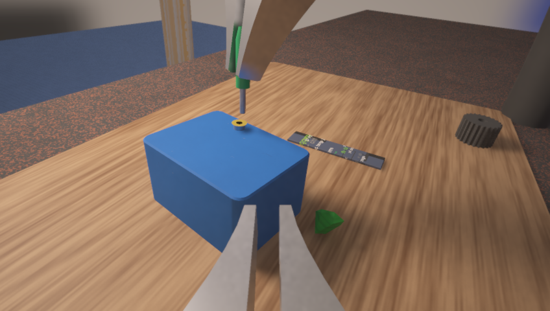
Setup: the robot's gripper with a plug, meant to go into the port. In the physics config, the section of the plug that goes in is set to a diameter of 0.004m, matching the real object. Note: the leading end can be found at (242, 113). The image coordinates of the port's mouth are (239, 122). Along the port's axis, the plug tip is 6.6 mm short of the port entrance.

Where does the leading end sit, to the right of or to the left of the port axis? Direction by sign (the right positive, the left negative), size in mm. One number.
2.1
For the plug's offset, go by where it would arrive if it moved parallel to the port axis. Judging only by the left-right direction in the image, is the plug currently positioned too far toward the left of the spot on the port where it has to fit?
No
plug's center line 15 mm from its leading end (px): (242, 91)
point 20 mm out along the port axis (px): (239, 94)
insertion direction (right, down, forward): [-0.07, 0.84, 0.54]
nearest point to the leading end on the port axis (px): (239, 114)
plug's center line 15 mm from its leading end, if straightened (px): (242, 92)
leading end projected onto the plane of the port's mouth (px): (242, 122)
